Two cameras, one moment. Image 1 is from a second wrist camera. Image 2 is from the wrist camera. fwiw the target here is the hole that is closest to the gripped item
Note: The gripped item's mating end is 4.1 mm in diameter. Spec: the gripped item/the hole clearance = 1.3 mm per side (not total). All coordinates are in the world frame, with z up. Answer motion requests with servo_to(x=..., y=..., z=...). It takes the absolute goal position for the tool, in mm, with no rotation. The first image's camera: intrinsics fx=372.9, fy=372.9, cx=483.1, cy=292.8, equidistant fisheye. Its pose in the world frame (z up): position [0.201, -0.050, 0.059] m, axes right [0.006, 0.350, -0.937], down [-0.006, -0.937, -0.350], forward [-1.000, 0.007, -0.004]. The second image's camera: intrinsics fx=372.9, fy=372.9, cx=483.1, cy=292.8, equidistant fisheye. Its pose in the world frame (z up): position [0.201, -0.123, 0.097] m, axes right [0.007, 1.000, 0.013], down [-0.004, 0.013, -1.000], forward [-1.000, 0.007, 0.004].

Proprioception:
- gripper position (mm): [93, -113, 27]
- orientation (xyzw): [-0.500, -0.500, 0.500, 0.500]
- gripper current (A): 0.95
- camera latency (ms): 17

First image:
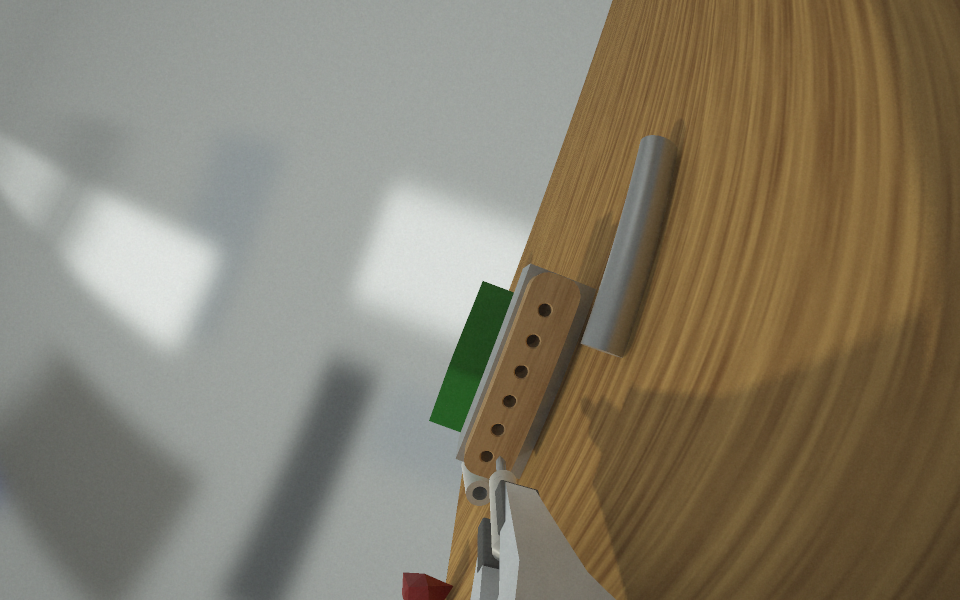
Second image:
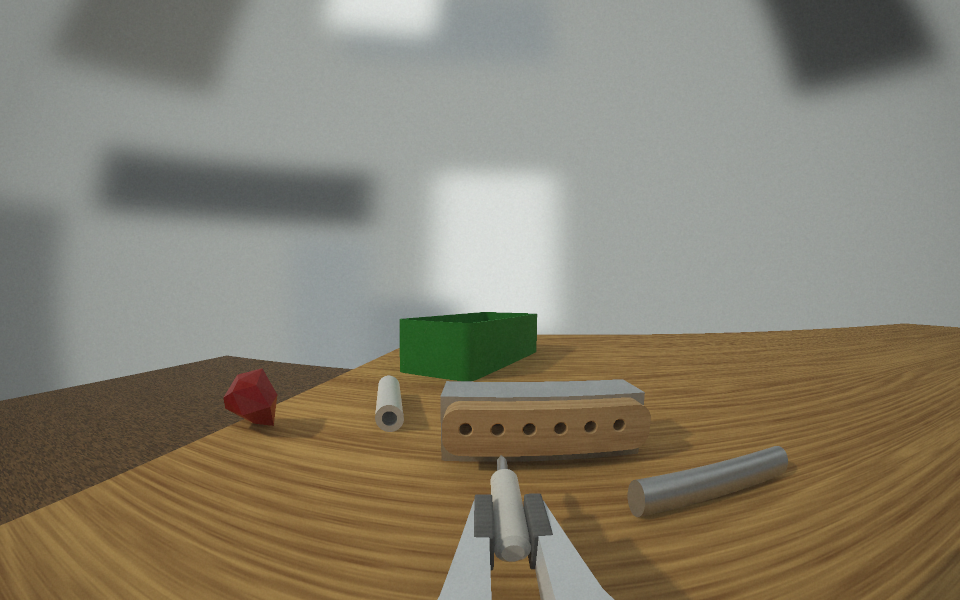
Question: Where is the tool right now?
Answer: [93, -113, 27]
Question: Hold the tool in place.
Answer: servo_to(x=93, y=-113, z=27)
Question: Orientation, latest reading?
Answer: [-0.500, -0.500, 0.500, 0.500]
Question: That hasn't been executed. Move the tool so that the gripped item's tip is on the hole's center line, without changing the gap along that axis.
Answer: servo_to(x=93, y=-113, z=26)
